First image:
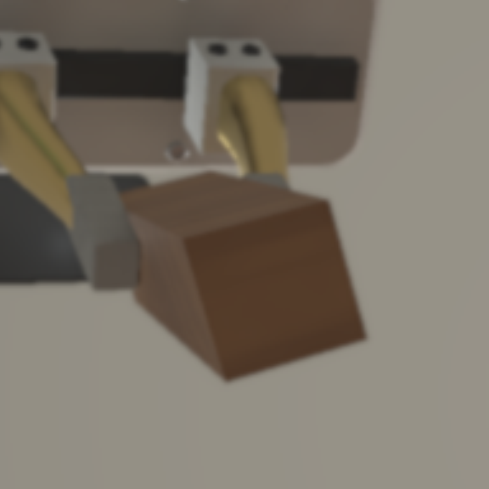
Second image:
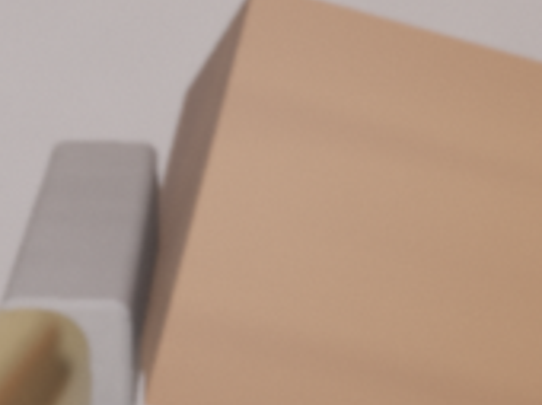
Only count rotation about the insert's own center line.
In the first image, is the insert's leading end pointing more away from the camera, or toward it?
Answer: Toward

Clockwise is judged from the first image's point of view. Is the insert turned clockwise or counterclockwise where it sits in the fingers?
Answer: Counterclockwise

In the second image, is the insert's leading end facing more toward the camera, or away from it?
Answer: Away

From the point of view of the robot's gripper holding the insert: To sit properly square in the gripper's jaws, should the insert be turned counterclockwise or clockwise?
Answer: Counterclockwise
